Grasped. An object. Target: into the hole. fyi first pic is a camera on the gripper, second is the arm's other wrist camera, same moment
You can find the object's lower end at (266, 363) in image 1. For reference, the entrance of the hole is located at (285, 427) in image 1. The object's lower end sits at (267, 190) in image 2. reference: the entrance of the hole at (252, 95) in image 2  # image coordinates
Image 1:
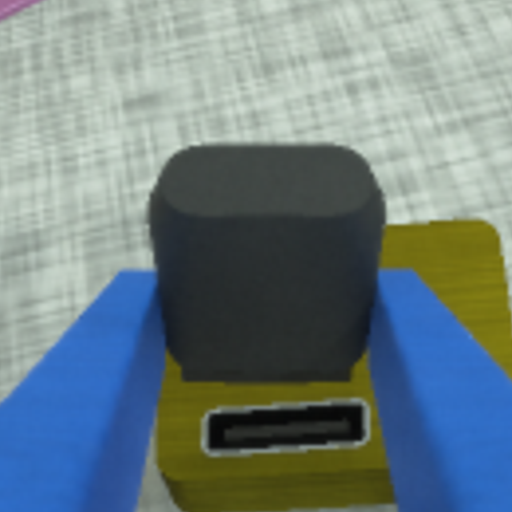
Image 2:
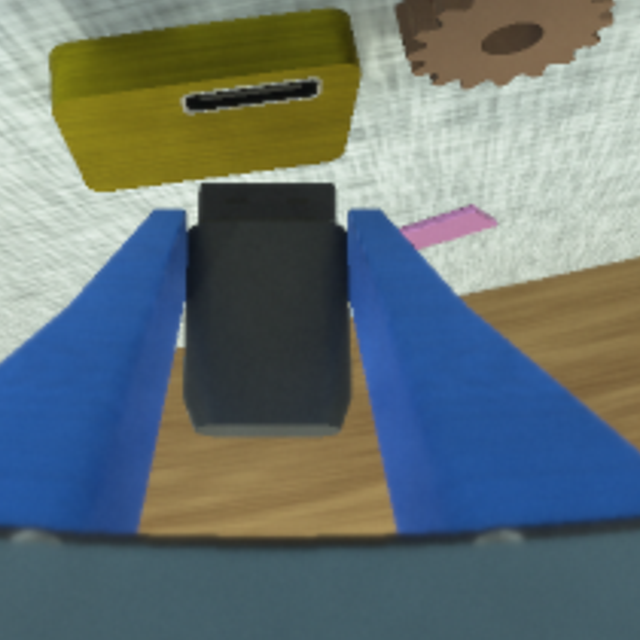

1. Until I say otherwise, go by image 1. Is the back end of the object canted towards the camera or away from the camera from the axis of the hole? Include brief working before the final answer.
If it were straight, the object would be seen about 35° from end-on
It's seen about 28° from end-on
Its back end leans 35 - 28 = 7° towards the camera, so its tip points away from the camera
=> Towards
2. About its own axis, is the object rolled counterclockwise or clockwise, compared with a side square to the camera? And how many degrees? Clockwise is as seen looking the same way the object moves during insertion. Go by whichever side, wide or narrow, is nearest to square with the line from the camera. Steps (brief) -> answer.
Across its tip, its midline runs from (182, 363) to (351, 363)
Square to the camera, that would run from (182, 363) to (351, 363)
So it's rolled about 0°
=> 0 degrees
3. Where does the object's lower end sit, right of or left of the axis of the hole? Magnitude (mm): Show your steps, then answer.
Tip at (266, 363), hole at (285, 427)
Gap along the axis ≈ 20.8 mm
Pushed straight in, it lands at (284, 432)
Its miss has a component of 1.8 px left
Scale that way ≈ 6.01 px/mm
Offset = 1.8 / 6.01 = 0.3 mm
=> 0.3 mm left
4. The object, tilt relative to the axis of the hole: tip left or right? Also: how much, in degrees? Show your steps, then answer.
Tip at (266, 363)
30 mm back along its center line: (266, 254)
If it were straight, that would be at (234, 238)
The difference has a component of 27.3 px right
At about 7.58 px/mm, that's 27.3 / 7.58 = 3.6 mm
Its back end leans asin(3.6 / 30) = 7° that way, so its tip points left
=> 7 degrees left
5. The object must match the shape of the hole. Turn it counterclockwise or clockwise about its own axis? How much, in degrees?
0 degrees
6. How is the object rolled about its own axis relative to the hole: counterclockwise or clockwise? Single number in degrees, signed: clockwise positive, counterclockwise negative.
0
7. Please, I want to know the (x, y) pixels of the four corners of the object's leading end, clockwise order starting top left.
(182, 343), (350, 343), (352, 383), (181, 383)
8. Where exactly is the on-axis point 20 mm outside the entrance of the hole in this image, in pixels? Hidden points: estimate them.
(268, 361)
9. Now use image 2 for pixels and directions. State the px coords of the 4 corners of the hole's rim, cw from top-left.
(184, 96), (318, 78), (316, 95), (187, 112)
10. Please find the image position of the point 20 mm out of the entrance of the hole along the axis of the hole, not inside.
(266, 188)
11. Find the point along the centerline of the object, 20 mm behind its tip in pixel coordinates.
(267, 289)
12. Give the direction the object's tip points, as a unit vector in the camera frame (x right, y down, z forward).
[0.00, -0.90, 0.44]
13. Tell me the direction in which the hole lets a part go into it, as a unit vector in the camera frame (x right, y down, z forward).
[-0.14, -0.93, 0.35]
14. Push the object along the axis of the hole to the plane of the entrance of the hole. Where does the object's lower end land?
(252, 93)
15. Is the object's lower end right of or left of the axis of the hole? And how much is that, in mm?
0.1 mm right
